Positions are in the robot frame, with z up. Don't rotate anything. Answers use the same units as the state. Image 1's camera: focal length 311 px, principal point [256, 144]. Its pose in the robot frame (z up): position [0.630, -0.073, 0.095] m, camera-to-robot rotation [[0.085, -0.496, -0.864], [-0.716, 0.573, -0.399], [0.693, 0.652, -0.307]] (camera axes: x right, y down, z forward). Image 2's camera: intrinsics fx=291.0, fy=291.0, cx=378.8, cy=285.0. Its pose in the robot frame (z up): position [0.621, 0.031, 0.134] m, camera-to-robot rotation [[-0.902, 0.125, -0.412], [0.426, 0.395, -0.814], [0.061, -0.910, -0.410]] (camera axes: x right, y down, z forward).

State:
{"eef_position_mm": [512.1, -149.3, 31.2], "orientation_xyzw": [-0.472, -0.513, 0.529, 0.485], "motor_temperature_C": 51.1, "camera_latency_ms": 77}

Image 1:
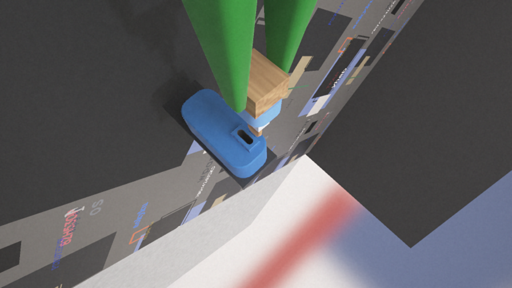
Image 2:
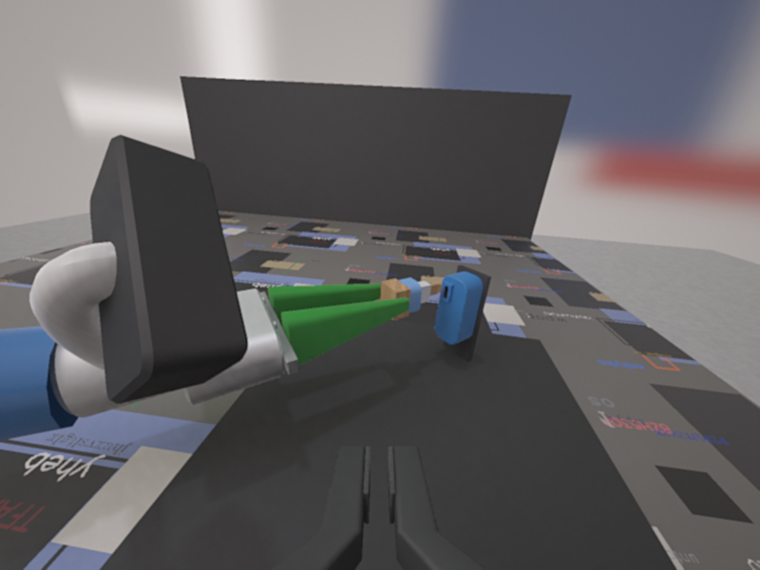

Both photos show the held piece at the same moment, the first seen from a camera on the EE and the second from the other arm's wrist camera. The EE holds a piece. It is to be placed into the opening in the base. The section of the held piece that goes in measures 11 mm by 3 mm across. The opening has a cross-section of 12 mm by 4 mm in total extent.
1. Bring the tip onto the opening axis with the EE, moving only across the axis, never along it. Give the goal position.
[511.0, -143.6, 28.7]
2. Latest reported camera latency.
77 ms
